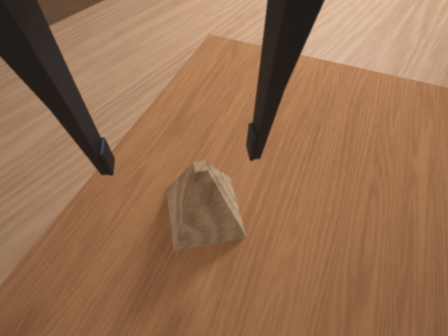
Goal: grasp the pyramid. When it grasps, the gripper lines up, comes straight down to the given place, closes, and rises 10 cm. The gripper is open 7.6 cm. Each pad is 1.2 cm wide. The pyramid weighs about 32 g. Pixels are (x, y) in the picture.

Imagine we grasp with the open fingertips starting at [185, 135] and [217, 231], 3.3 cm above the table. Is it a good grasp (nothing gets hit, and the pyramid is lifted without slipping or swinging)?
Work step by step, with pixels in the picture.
Way in: clear.
The fingers overlap it by 2.2 cm from their tips.
Width at the pads: 2.4 cm
Once gripped, the pads press on it about 20° from head-on.
Weight: about 32 g
Center of mass: [203, 200], 0.1 cm horizontally from the middle of where it's gripped
The pads can hold that.
Answer: Yes.
